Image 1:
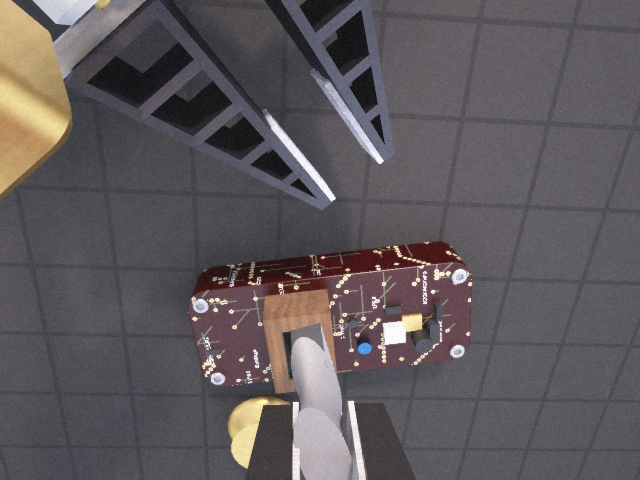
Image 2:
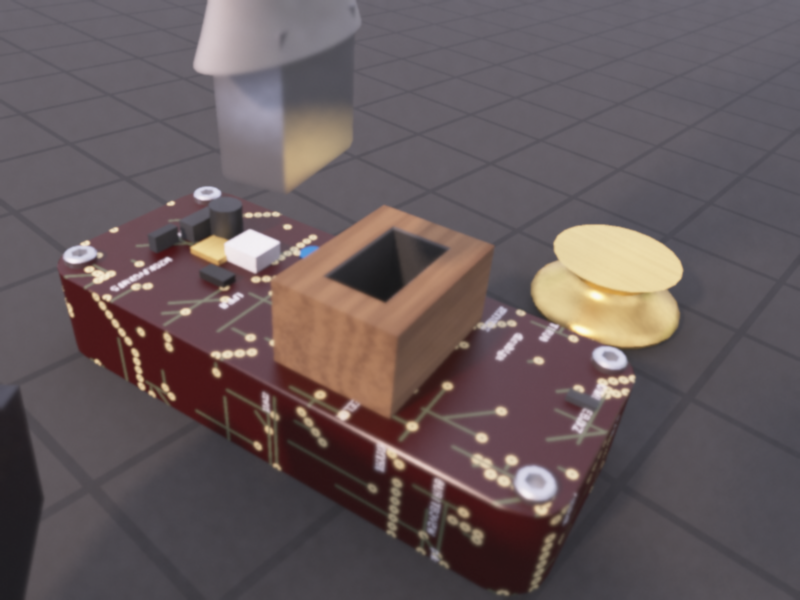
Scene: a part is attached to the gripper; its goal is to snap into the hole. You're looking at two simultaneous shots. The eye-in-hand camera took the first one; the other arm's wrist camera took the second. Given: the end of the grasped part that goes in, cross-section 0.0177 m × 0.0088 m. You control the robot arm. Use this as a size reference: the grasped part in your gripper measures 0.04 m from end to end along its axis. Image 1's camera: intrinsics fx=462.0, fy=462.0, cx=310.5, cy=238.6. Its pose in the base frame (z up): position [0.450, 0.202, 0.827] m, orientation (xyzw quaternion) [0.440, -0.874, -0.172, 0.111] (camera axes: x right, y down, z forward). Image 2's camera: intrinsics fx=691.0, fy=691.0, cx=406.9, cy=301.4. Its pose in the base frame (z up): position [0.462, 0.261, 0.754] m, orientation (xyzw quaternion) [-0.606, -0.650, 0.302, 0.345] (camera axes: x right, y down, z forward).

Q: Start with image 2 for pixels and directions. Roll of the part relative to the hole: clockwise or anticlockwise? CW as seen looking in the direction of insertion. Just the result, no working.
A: Anticlockwise

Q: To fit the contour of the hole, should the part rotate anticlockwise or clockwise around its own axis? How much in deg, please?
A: 9 deg clockwise

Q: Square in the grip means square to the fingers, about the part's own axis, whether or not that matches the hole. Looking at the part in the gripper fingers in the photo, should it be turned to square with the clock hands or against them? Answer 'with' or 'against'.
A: with

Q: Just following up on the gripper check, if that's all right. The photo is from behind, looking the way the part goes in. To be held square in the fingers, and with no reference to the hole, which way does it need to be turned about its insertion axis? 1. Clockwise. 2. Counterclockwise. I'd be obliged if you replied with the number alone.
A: 1

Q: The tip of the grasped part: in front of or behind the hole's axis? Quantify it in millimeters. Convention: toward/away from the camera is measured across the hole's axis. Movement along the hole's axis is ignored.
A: 12.7 mm in front

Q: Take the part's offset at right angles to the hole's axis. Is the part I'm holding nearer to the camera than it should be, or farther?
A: It's nearer than it should be.

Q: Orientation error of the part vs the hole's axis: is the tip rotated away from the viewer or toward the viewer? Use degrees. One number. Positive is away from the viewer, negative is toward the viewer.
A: -1
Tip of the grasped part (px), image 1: (313, 349)
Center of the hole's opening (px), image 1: (302, 354)
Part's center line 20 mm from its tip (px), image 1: (318, 397)
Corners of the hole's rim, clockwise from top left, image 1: (282, 333), (314, 329), (320, 375), (289, 379)
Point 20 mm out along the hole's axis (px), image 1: (303, 394)
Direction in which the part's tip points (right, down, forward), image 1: [-0.06, -0.40, 0.92]
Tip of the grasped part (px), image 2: (291, 162)
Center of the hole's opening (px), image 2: (389, 261)
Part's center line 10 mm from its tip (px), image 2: (289, 85)
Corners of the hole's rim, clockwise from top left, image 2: (325, 276), (393, 227), (448, 248), (385, 301)
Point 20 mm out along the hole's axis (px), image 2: (398, 148)
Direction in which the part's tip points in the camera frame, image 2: [-0.06, 0.82, 0.57]
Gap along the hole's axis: 22.6 mm
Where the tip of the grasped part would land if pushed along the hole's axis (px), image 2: (293, 303)
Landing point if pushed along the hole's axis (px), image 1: (310, 308)
